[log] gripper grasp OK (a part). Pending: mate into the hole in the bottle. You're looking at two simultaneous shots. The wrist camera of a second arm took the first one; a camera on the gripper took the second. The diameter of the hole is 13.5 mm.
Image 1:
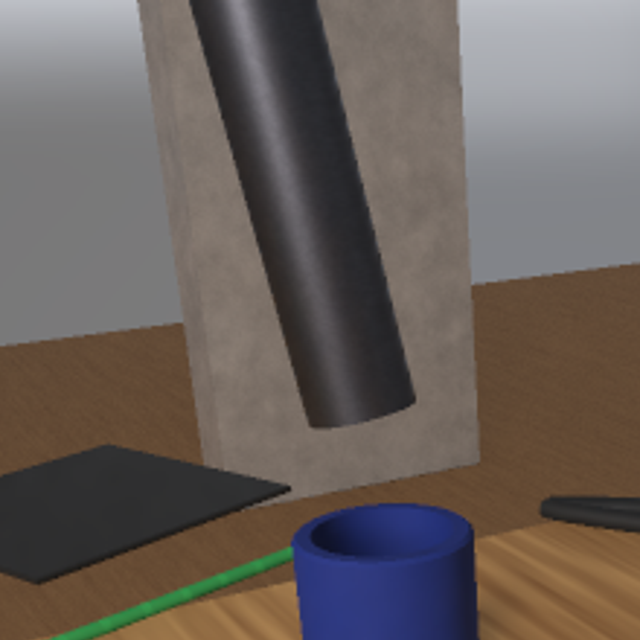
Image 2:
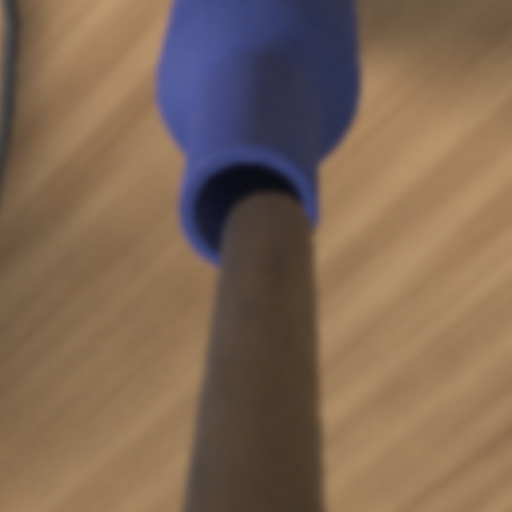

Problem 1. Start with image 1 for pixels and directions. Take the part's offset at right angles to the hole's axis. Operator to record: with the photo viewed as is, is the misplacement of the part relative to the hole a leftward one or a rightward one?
Leftward
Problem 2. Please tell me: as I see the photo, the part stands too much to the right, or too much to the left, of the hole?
Too much to the left
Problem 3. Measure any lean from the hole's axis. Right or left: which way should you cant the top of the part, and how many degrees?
Right, 10 degrees
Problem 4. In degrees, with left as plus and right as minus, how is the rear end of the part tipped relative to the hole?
+10°
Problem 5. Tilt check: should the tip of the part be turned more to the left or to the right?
left
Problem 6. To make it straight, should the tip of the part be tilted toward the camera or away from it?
The tip should be tilted 5° away from the camera.
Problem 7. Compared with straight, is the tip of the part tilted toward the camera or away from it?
The tip is tilted 5° toward the camera.
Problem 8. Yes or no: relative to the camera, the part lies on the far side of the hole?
Yes
